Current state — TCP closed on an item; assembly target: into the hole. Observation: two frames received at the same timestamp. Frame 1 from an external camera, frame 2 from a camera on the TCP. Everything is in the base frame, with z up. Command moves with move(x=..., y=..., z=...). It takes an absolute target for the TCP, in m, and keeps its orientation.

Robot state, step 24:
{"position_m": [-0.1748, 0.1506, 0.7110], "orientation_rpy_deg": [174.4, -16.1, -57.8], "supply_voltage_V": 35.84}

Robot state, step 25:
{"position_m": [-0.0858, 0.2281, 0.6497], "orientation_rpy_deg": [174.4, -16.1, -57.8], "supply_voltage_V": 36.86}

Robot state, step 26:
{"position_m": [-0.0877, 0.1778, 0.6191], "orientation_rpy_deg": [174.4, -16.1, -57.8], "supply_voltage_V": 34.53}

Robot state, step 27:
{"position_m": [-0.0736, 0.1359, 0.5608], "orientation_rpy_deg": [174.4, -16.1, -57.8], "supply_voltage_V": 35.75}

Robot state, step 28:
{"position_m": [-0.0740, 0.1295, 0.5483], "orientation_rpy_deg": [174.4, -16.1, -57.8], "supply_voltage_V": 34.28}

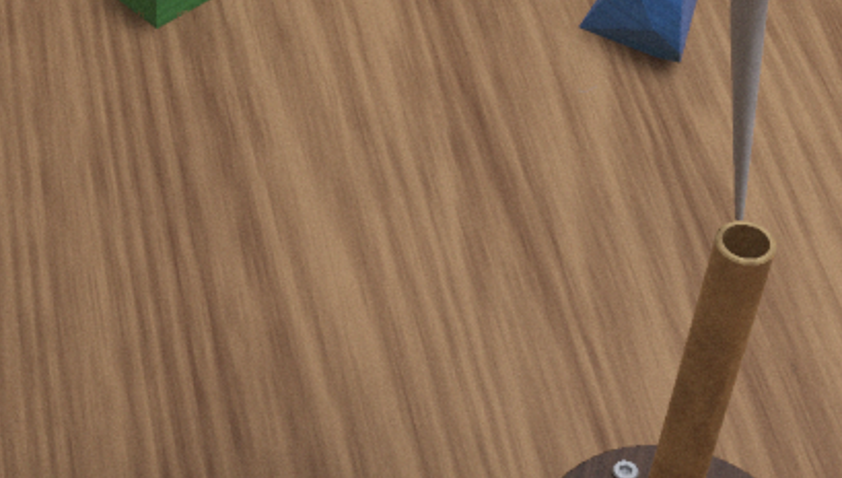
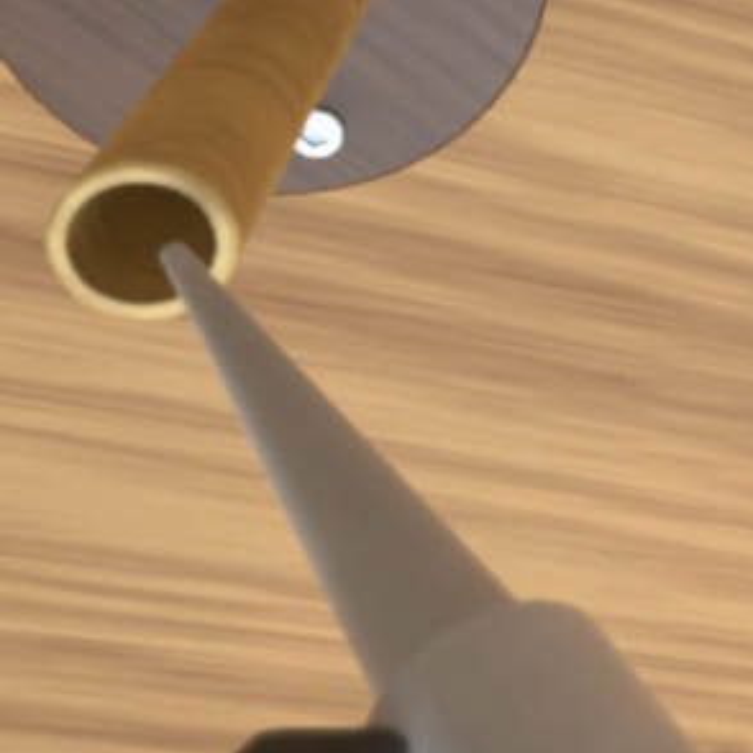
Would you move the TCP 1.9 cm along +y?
move(x=-0.0740, y=0.1485, z=0.5483)
